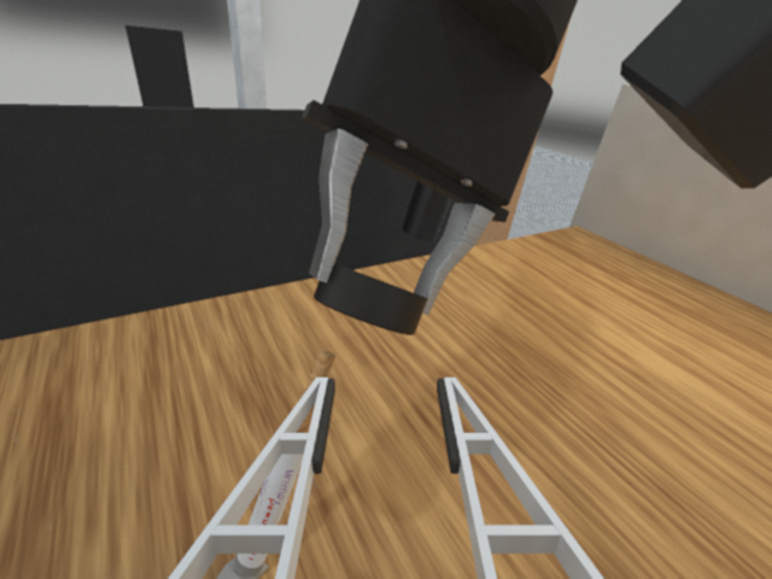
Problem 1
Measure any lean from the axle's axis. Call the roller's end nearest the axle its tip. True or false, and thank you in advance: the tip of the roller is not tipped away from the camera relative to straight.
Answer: True
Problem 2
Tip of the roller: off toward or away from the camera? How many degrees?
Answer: Toward, 3°
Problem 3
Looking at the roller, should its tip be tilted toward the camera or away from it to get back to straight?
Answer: away
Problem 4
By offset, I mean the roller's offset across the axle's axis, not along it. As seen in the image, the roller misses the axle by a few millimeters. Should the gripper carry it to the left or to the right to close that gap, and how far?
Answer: To the left, 9.1 mm
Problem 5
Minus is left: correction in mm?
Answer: -9.1 mm
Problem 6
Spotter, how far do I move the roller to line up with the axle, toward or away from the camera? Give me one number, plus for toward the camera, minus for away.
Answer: -8.3 mm
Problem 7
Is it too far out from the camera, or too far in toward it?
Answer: Too far in toward the camera, 8.3 mm.
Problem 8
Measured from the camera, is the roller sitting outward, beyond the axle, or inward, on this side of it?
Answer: Inward
